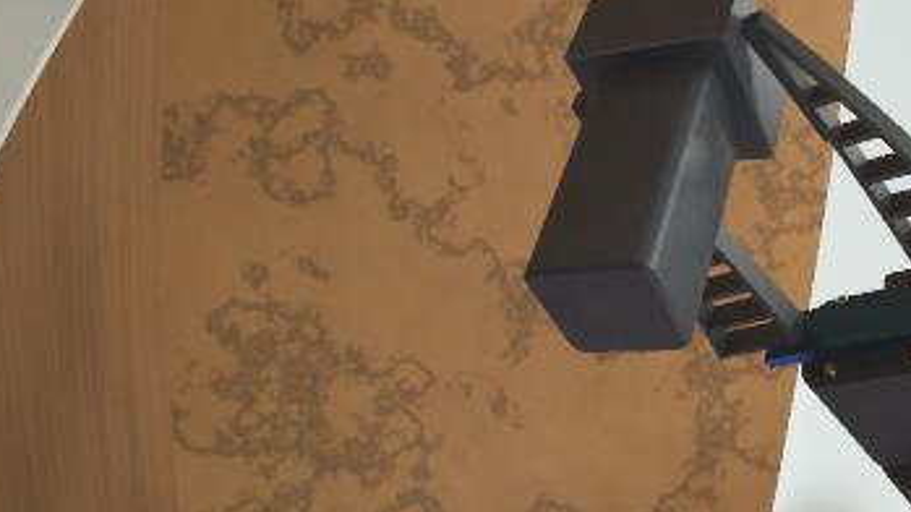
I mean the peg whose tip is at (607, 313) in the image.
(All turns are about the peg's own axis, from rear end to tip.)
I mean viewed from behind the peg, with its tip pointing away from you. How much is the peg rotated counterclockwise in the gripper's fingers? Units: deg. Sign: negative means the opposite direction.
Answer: 17
